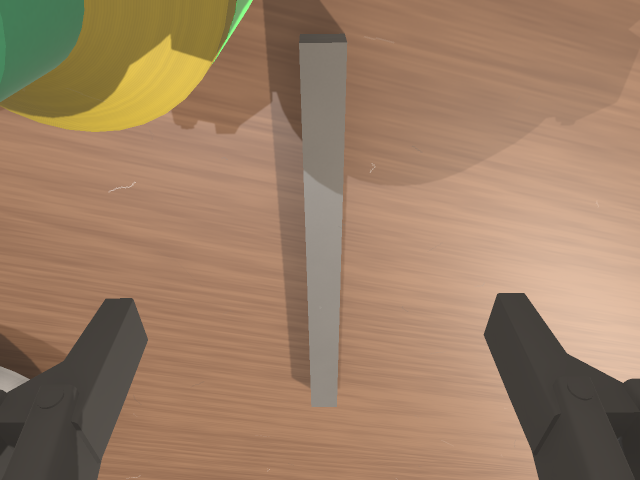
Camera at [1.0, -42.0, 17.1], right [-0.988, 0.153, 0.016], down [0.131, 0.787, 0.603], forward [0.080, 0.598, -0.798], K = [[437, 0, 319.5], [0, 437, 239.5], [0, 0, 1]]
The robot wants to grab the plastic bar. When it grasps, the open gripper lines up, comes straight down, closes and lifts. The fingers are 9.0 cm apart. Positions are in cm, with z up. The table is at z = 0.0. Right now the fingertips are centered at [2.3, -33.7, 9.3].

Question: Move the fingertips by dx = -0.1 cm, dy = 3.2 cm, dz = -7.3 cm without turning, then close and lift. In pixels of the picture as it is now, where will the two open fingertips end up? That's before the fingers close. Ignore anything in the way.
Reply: [225, 242] and [432, 240]

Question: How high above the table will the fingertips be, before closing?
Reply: 2.0 cm

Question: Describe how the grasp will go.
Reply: The fingers miss it, and close on air.

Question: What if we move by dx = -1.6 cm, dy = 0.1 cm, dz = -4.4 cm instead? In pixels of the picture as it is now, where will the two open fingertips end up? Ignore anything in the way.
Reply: [229, 219] and [496, 216]

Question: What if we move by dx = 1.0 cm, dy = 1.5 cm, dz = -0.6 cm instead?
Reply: [137, 342] and [445, 338]

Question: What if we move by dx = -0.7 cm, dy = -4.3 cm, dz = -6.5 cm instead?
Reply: [171, 72] and [455, 70]

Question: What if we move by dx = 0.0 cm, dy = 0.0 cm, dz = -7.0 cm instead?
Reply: [197, 184] and [431, 181]
